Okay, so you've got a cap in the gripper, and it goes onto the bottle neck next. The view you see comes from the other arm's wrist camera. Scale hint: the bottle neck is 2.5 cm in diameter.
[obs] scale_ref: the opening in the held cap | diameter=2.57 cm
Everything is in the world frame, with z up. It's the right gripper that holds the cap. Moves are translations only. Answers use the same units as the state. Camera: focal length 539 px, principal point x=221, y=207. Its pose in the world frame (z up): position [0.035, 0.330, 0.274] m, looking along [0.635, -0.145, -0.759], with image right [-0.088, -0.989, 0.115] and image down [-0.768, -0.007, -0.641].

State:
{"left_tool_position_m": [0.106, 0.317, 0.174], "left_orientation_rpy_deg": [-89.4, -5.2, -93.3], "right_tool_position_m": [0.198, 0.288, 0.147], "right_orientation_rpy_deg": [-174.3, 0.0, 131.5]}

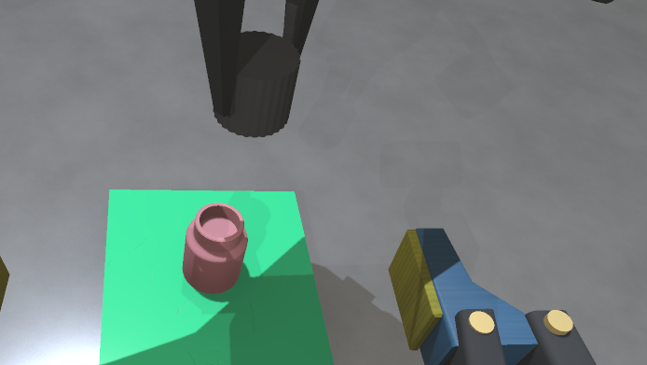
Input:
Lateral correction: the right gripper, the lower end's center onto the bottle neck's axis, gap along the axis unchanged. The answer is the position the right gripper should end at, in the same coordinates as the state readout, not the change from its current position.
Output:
[0.200, 0.292, 0.147]
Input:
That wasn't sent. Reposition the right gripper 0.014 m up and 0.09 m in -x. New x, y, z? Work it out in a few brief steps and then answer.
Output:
Now at [0.198, 0.288, 0.147]
Move by [-0.090, 0.000, 0.014]
x: 0.198 - 0.090 = 0.108
y: 0.288 + 0.000 = 0.288
z: 0.147 + 0.014 = 0.161
Final answer: [0.108, 0.288, 0.161]
